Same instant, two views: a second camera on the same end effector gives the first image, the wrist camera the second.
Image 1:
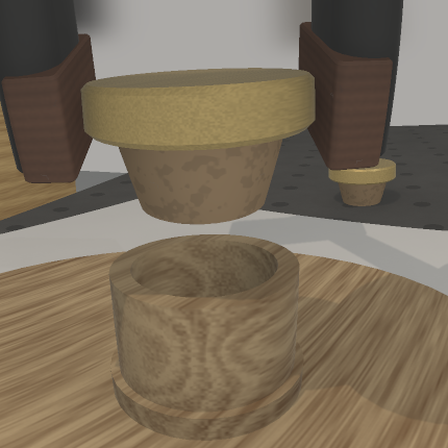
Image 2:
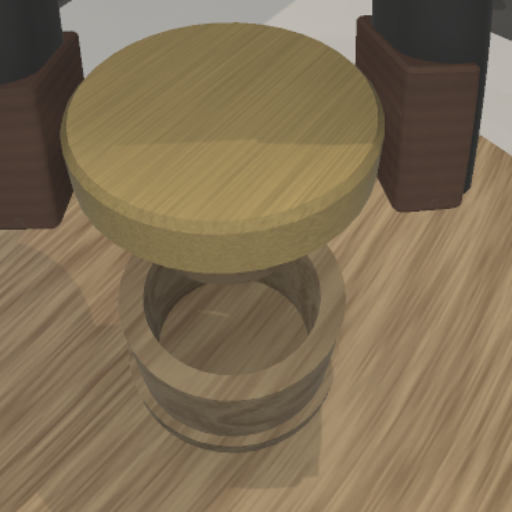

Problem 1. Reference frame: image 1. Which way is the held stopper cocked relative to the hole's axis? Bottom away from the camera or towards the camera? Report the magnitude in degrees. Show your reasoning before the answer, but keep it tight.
If it were straight, the held stopper would be seen about 75° from end-on
It's seen about 70° from end-on
Its upper end leans 75 - 70 = 5° towards the camera, so its bottom points away from the camera
Final answer: away, 5°
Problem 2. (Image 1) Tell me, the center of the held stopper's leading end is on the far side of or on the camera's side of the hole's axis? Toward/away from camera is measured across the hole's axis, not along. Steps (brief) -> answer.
Image 1: bottom at (203, 199), hole at (204, 264)
Image 2: bottom at (226, 222), hole at (231, 292)
Let g be the gap along the axis, d the offset away from image 1's camera, and s the offset to the right in image 1
s ≈ 0.3 mm
In image 1 it looks 12.2 mm out along the axis: 0.92 g + 0.39 d = 12.2
In image 2 it looks 10.7 mm out along the axis: 0.47 g - 0.88 d = 10.7
Solving: g = 15.0 mm, d = -4.1 mm
Final answer: camera's side
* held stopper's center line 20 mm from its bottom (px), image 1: (198, 94)
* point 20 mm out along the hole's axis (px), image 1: (200, 170)
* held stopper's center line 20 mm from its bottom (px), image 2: (222, 121)
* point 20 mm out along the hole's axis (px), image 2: (228, 226)
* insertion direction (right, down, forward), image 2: [0.07, 0.70, 0.71]
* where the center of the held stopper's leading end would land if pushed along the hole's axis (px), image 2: (229, 271)
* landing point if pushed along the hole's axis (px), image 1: (205, 272)
